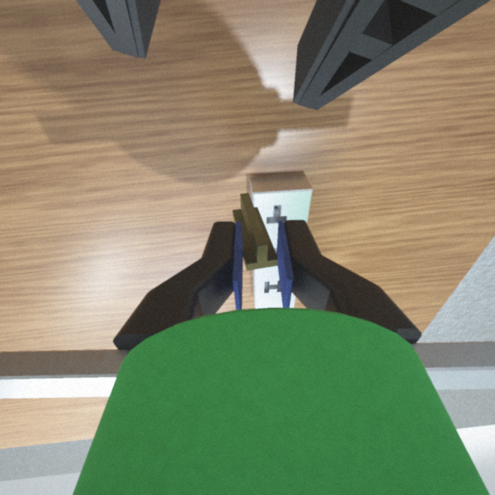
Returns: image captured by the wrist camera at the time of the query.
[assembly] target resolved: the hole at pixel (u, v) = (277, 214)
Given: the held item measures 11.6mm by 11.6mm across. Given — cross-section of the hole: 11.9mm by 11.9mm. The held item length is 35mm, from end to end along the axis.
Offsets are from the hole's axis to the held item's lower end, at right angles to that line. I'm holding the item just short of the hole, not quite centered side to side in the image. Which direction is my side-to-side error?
Leftward.
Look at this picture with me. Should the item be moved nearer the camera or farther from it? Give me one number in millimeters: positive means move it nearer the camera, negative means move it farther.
-24.8 mm
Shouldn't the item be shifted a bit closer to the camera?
No
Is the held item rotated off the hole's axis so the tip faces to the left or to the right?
Left
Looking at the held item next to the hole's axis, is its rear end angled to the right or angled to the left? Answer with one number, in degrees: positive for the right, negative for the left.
+7
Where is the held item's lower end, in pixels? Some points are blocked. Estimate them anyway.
[244, 204]
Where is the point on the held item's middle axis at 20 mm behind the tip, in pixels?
[253, 231]
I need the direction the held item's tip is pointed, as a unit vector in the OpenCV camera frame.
[-0.20, -0.64, 0.74]
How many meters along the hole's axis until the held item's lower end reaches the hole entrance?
0.0219 m
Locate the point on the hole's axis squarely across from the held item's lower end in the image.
[284, 238]
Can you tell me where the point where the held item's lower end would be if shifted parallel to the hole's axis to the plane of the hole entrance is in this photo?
[242, 181]
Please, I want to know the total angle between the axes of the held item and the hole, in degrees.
7
